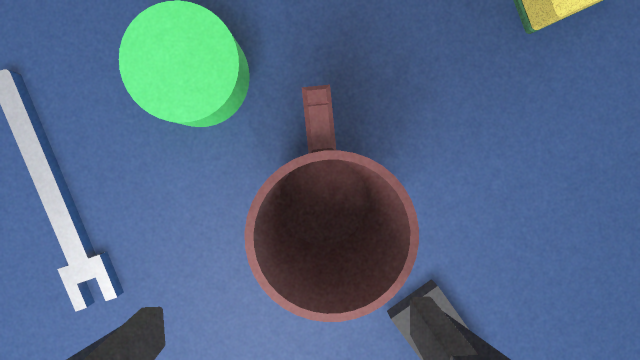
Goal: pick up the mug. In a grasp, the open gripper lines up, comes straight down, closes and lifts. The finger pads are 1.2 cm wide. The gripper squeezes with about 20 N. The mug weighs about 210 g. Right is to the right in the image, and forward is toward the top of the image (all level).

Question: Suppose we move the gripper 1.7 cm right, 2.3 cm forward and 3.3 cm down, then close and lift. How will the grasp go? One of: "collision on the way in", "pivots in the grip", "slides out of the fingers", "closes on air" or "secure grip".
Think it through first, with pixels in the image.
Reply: Open fingertips: (236, 235) and (425, 229)
Their height above the table: 8.6 cm
Way in: clear.
The fingers overlap it by 1.6 cm from their tips.
Width at the pads: 6.8 cm
Once gripped, the pads press on it head-on.
Weight: about 210 g
Center of mass: (325, 200), 0.8 cm horizontally from the middle of where it's gripped
The pads can hold that.
Answer: secure grip

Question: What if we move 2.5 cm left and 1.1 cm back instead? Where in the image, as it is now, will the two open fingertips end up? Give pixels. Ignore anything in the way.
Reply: (92, 359) and (337, 349)

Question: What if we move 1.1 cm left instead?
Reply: (132, 326) and (378, 317)

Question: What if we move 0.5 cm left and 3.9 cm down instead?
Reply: (194, 280) and (374, 274)

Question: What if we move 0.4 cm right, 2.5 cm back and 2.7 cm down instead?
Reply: (205, 348) and (398, 340)

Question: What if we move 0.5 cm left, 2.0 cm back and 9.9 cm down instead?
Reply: (229, 273) and (356, 269)

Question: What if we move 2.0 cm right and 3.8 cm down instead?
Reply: (247, 281) and (428, 274)
